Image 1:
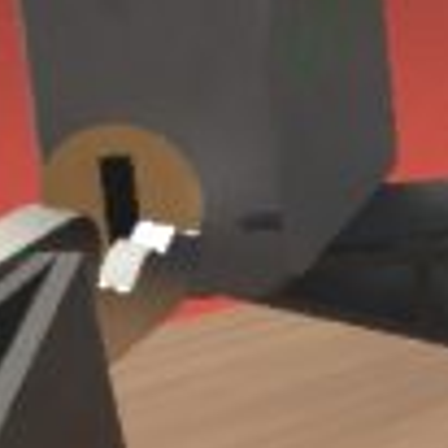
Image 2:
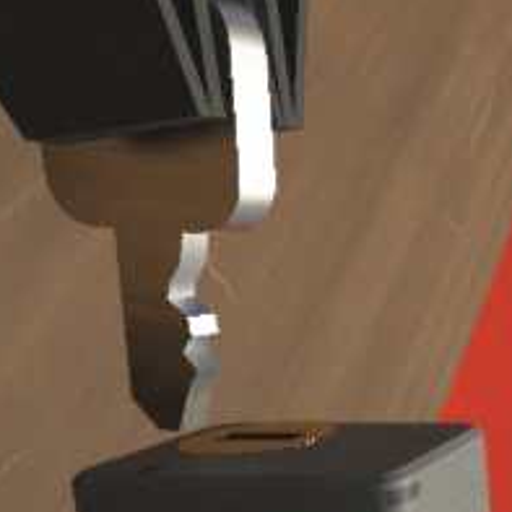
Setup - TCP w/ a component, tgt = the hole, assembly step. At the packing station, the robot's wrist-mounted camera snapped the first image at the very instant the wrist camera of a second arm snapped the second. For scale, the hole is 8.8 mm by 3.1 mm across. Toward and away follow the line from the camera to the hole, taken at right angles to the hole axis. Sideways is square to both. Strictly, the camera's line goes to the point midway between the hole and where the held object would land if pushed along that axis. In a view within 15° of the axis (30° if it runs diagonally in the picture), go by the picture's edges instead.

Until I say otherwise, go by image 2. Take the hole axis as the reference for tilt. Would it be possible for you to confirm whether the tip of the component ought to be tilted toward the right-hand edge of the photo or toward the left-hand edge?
It ought to be tilted toward the right-hand edge.
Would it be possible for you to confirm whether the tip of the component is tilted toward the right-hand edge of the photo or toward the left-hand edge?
It is tilted toward the left-hand edge.
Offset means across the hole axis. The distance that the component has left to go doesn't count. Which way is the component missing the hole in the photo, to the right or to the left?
It's missing it to the left.
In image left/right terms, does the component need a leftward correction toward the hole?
No
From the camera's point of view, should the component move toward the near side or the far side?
Toward the far side.
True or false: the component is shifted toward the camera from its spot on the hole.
True
